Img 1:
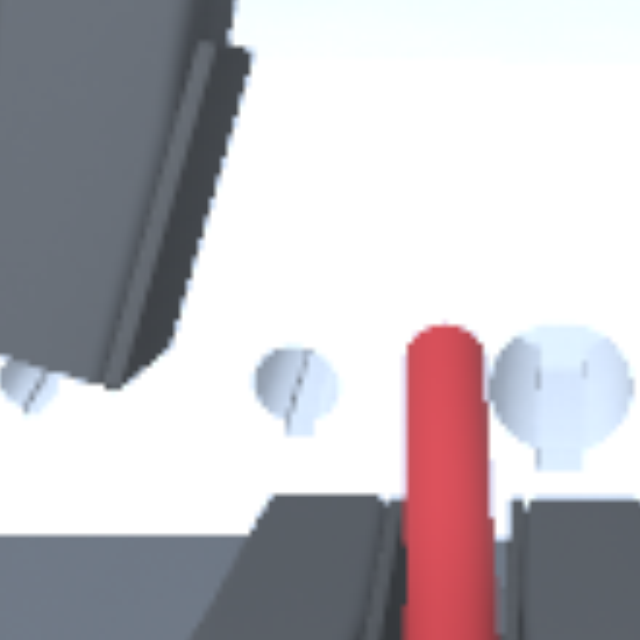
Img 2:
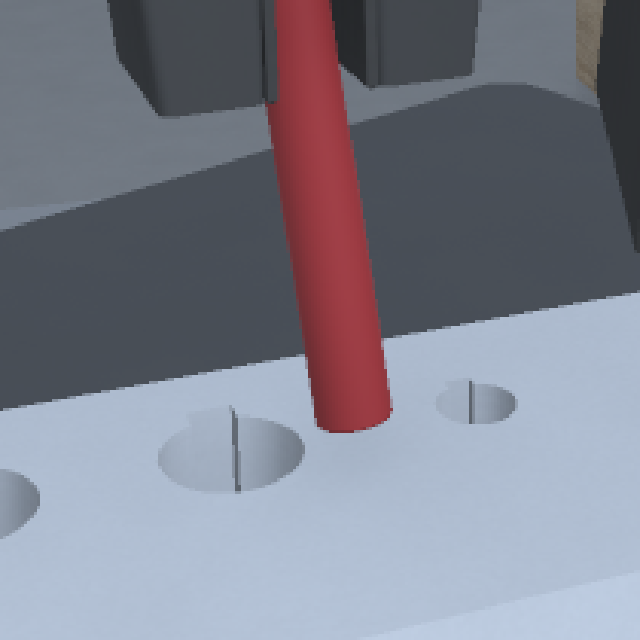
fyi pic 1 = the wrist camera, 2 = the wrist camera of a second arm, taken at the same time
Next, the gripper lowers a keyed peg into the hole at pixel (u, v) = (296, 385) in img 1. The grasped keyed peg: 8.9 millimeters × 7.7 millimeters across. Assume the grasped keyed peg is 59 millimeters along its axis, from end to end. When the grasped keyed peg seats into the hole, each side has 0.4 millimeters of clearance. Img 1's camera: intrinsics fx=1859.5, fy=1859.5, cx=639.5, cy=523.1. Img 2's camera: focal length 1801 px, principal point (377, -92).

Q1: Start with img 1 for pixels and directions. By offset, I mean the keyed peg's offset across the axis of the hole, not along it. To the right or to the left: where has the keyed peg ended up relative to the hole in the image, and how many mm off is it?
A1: To the right, 13.3 mm
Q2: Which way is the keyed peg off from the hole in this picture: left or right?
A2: right
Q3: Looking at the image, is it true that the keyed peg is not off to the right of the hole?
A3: No
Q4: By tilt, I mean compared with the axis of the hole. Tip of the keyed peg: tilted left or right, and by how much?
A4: Left by 6°
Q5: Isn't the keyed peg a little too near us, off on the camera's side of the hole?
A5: Yes
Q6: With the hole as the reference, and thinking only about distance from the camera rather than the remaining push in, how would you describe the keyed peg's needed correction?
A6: Further from the camera
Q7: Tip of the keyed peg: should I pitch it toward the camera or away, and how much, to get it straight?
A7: Away, 10°
